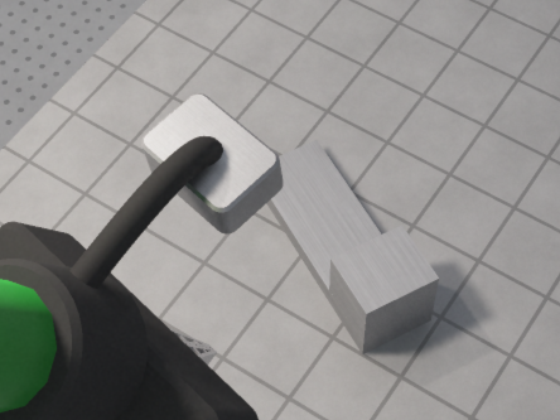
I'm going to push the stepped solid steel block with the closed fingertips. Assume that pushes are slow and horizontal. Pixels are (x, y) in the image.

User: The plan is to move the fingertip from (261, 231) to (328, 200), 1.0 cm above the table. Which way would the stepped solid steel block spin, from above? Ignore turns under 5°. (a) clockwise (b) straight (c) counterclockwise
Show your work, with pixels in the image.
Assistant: In the image, it goes mostly right.
The center of mass is at (357, 259). Projected to the push's height, it's at (356, 267).
The push's line passes above the center of mass.
Pushing right, above the center of mass, turns it clockwise.
Answer: a
